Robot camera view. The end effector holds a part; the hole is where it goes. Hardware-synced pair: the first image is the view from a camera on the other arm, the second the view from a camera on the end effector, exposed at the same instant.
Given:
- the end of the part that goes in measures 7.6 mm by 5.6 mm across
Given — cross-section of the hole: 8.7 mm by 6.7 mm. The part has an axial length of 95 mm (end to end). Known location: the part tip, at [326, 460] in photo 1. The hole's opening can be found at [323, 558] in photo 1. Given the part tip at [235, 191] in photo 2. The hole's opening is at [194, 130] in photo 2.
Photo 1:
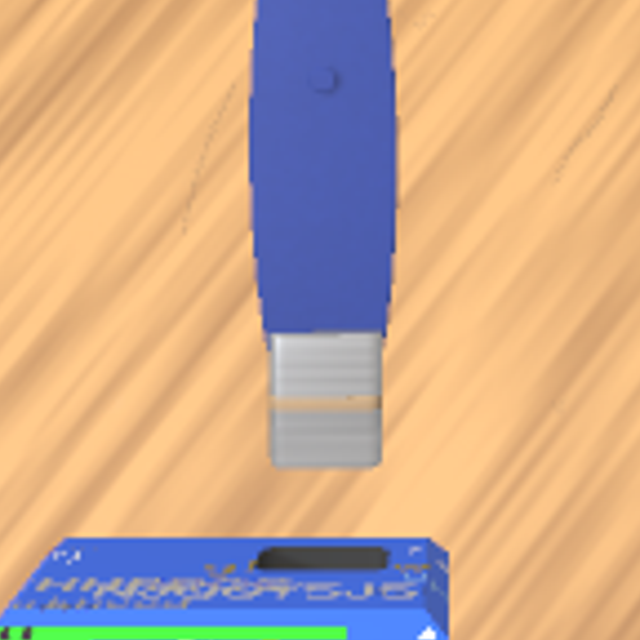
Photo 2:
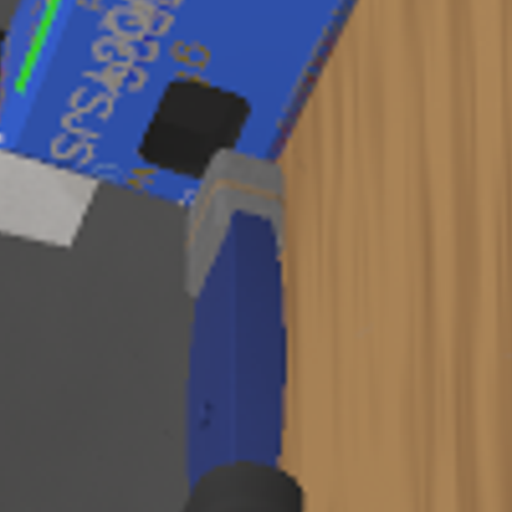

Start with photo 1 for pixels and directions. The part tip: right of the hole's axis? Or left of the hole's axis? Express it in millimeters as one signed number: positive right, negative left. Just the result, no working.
0
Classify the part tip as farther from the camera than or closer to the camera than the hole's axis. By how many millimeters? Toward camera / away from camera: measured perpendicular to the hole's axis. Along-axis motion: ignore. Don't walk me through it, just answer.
Farther, 3 mm
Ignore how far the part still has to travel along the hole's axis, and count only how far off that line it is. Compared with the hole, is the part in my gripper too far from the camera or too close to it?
It's too far from the camera.
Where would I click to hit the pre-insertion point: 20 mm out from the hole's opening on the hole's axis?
[320, 265]
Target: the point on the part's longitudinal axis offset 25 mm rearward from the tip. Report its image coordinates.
[323, 96]
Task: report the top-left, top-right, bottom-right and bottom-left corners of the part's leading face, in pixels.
[273, 452], [382, 452], [381, 468], [269, 469]
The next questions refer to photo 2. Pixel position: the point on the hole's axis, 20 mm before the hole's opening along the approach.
[191, 294]
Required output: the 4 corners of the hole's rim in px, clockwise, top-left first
[173, 75], [254, 101], [214, 183], [135, 158]
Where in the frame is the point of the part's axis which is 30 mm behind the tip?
[235, 460]
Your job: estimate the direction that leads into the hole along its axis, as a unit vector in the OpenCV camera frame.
[-0.08, -0.67, 0.74]
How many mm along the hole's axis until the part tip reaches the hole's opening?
6 mm
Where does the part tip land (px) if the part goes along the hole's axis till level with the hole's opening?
[235, 144]
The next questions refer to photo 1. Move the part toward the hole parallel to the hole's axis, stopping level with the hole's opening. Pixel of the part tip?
[327, 546]
